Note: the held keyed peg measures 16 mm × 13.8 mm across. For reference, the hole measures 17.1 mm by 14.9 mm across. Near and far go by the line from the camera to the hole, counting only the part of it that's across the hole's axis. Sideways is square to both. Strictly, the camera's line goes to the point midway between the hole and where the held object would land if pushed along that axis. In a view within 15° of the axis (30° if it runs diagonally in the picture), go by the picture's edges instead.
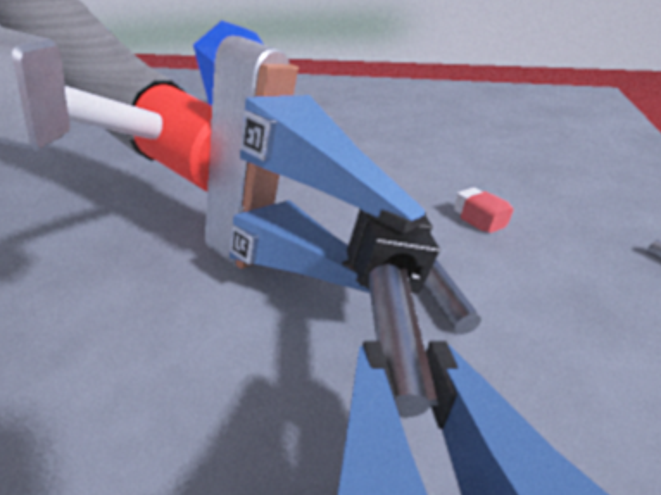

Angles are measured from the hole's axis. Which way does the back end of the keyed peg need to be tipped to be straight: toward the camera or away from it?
The back end needs to be tipped toward the camera.
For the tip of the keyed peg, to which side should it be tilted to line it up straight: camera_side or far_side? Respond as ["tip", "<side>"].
["tip", "far_side"]
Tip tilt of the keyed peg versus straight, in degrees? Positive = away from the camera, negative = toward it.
-4°
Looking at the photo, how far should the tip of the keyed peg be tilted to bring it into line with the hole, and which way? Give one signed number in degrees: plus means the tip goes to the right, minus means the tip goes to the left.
-6°
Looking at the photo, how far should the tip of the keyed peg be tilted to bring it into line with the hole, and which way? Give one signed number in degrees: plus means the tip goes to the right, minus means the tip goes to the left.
-6°
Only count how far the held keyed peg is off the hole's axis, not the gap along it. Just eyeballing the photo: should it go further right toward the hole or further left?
It should go further right.
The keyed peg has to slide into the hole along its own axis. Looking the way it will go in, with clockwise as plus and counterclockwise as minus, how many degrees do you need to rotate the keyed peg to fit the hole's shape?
+34°
